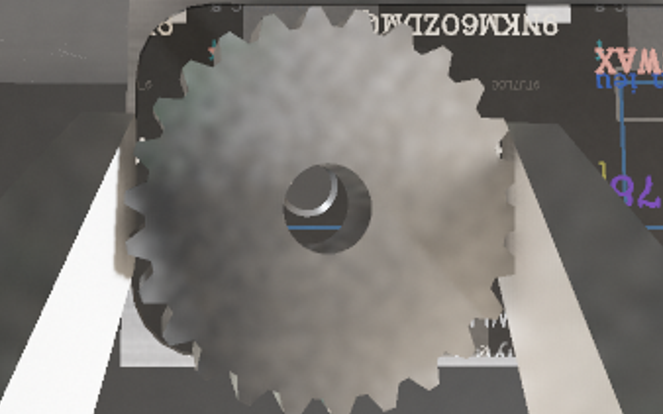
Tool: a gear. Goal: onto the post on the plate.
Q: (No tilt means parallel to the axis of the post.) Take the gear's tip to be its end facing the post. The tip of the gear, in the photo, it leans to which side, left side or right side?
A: left
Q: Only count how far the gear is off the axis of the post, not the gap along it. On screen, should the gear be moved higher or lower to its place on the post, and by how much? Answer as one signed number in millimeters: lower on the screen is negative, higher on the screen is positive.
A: +1.5 mm
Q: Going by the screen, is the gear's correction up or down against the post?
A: The correction is up on the screen.
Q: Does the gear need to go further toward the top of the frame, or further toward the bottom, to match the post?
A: Further toward the top
